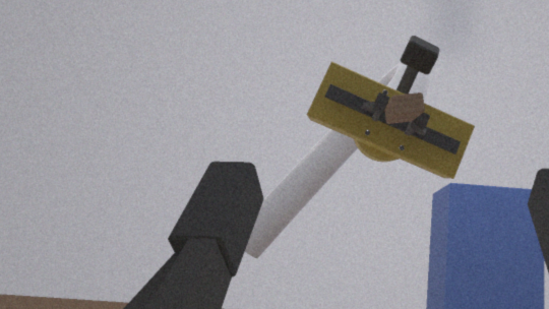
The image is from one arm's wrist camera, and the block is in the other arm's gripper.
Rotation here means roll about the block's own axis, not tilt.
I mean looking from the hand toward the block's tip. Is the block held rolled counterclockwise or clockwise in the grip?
Clockwise
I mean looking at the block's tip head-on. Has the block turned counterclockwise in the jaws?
Yes
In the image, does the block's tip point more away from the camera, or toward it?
Toward
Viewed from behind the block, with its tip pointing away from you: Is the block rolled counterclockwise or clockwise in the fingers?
Clockwise
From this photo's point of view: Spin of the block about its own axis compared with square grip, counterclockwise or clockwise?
Counterclockwise
